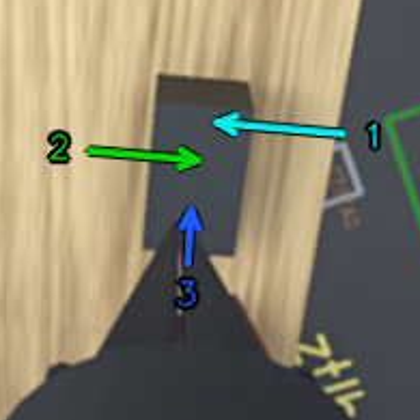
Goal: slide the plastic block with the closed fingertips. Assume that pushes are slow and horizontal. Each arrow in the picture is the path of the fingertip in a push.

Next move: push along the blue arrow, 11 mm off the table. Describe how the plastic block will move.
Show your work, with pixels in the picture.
The push goes from [187, 264] to [191, 210].
In the picture, it goes mostly up.
The center of mass is at [195, 164]. Projected to the push's height, it's at [195, 159].
The push's line passes through the center of mass.
Pushing up, through the center of mass, slides it with almost no turn.
Answer: It slides along with almost no turn.
